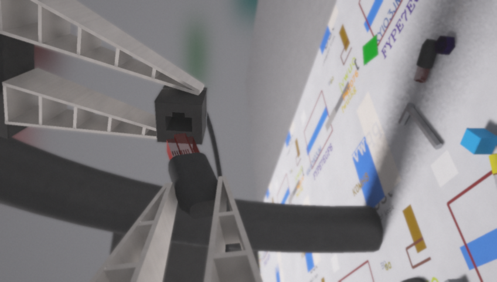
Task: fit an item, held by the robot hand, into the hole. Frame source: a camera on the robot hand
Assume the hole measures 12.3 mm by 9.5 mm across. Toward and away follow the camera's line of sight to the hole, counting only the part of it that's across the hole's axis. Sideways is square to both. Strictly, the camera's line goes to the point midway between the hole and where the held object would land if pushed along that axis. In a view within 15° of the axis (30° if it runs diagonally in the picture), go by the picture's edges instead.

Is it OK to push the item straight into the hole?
No. Tilt the item's back end 23 degrees left, pivoting on its tip. Move the item 0.0035 m left and 0.0037 m to the near side. Then slide it straight in.
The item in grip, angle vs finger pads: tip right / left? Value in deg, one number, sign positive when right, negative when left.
-19
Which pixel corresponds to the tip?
[179, 143]
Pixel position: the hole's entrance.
[178, 124]
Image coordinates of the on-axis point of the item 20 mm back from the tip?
[190, 171]
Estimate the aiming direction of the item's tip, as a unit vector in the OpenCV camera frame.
[-0.37, -0.56, 0.74]
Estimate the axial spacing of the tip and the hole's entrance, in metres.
0.0101
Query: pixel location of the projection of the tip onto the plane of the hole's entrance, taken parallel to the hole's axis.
[183, 133]
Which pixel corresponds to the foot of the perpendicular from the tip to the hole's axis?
[174, 134]
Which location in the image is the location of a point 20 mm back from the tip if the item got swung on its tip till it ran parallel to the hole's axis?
[170, 168]
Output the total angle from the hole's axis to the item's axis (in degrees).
23
